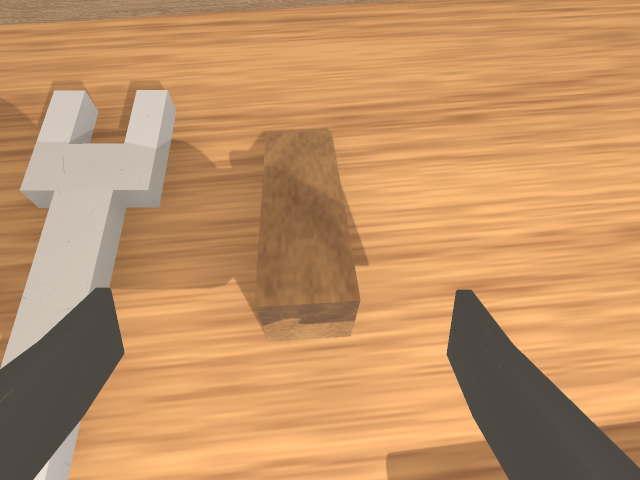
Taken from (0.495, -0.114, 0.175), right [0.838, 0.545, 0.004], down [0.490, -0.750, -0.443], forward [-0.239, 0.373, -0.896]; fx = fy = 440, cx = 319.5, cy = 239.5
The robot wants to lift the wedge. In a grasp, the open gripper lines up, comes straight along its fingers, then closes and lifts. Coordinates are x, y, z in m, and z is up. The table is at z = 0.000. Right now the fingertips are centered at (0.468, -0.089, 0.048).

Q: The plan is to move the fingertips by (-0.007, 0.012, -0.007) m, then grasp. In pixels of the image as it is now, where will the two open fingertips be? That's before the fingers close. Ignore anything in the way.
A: (138, 285) and (441, 286)

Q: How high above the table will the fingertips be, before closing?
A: 0.040 m

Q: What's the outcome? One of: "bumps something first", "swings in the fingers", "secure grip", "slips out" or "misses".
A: secure grip

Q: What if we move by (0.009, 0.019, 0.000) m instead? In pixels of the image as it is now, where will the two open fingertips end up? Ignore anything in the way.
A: (185, 287) and (506, 289)
